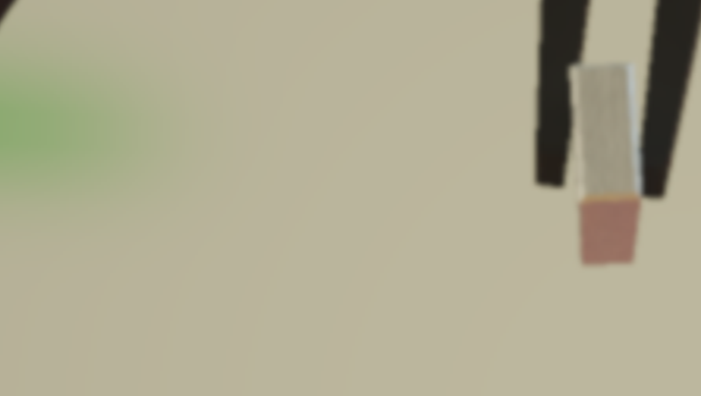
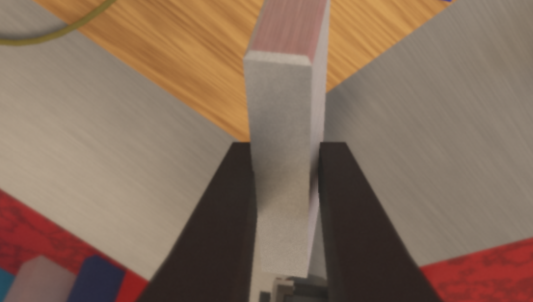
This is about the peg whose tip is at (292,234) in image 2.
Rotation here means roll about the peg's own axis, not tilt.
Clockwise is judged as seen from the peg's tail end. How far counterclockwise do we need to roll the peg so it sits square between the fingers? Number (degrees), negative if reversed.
10

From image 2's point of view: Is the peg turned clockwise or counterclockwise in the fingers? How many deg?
10° clockwise

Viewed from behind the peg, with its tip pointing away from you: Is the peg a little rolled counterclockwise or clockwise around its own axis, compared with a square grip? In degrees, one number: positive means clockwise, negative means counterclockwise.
10
